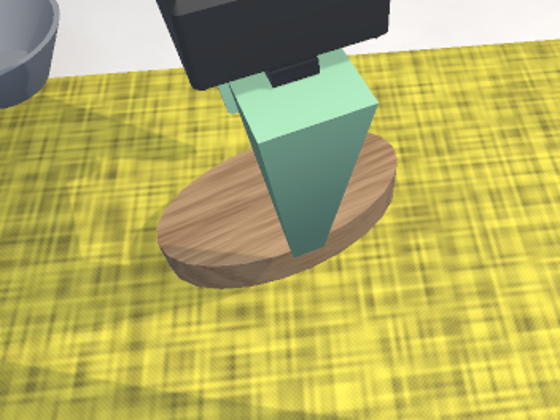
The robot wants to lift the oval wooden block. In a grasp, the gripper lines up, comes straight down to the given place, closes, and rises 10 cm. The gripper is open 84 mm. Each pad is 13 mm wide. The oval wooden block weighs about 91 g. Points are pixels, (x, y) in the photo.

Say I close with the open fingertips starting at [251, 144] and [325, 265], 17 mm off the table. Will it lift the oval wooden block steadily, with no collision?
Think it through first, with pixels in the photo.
Way in: clear.
The fingers overlap it by 6 mm from their tips.
Width at the pads: 66 mm
Once gripped, the pads press on it head-on.
Weight: about 91 g
Center of mass: [284, 204], 1 mm horizontally from the middle of where it's gripped
The pads can hold that.
Answer: Yes
